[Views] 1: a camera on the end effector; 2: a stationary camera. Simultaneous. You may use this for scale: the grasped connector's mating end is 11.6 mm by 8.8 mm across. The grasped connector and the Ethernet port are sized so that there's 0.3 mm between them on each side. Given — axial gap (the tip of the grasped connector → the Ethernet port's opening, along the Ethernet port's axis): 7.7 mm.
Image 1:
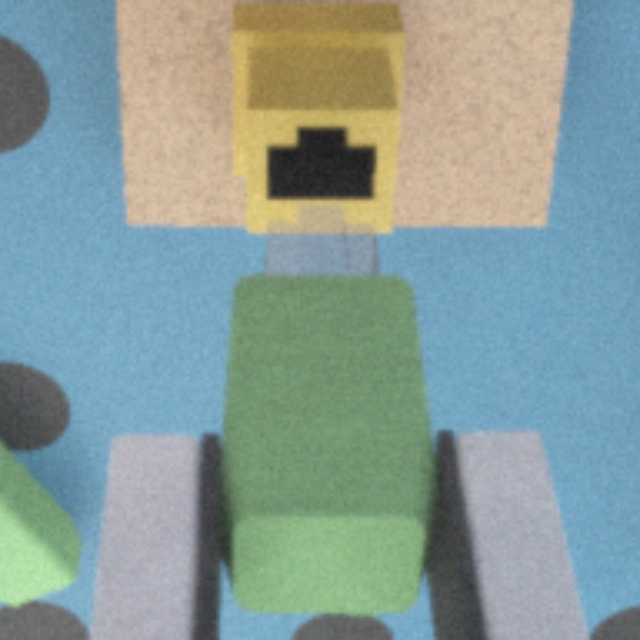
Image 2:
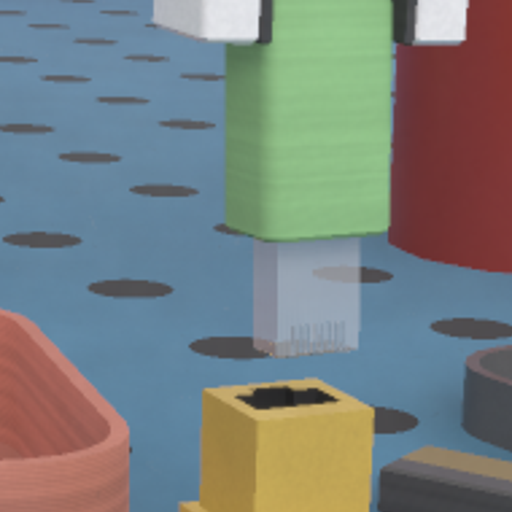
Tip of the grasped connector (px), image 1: (320, 247)
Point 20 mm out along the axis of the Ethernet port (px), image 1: (327, 275)
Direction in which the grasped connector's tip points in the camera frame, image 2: [-0.02, 0.96, 0.29]

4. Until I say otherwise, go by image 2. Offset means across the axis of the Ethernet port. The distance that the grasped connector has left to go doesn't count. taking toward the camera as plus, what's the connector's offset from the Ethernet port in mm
+4 mm

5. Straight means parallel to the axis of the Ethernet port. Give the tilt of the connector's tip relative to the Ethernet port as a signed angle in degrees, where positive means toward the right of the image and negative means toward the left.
+2°

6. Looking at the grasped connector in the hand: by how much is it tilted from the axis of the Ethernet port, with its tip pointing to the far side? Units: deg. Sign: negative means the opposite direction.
-1
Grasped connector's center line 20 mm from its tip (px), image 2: (307, 191)
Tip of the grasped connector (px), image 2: (305, 349)

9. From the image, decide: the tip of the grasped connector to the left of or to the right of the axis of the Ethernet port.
Right

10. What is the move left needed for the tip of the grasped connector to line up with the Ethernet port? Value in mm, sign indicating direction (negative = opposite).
2
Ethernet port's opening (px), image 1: (321, 172)
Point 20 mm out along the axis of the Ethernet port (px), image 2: (293, 245)
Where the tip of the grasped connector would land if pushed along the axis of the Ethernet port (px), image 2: (303, 408)
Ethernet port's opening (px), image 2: (287, 398)
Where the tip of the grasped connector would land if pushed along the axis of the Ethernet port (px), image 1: (318, 209)
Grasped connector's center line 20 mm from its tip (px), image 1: (322, 356)
